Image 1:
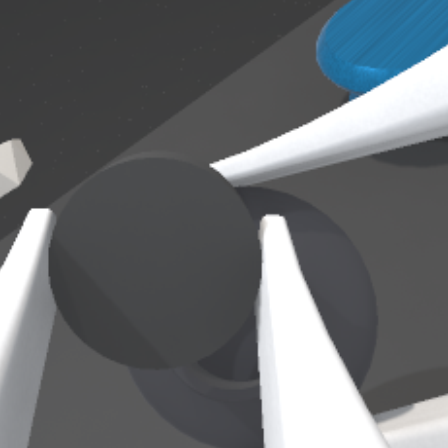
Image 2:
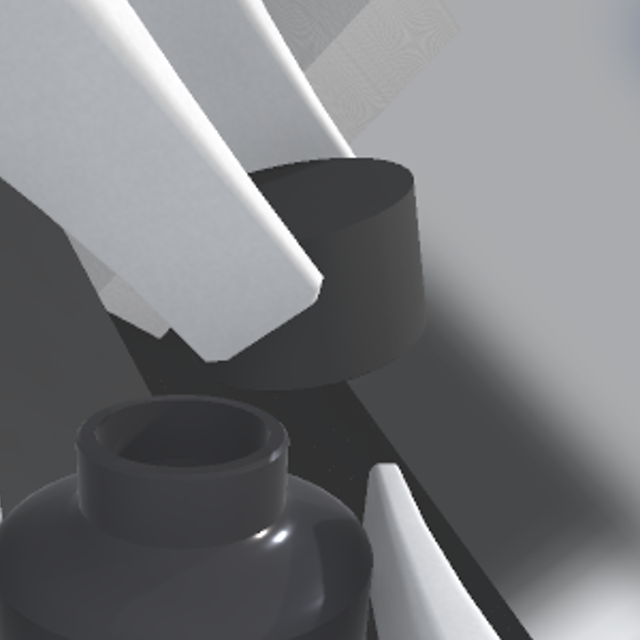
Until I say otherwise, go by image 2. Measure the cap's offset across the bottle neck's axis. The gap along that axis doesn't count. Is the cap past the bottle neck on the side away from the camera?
Yes

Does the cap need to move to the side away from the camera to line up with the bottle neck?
No

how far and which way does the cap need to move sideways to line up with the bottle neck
16.7 mm left

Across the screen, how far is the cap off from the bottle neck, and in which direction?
16.7 mm to the right

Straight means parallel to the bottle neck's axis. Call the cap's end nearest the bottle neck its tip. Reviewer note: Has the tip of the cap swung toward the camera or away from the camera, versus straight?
The tip has swung 9° away from the camera.

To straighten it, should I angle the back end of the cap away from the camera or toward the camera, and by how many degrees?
Away from the camera, 9 degrees

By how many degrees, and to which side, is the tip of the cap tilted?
13° to the right
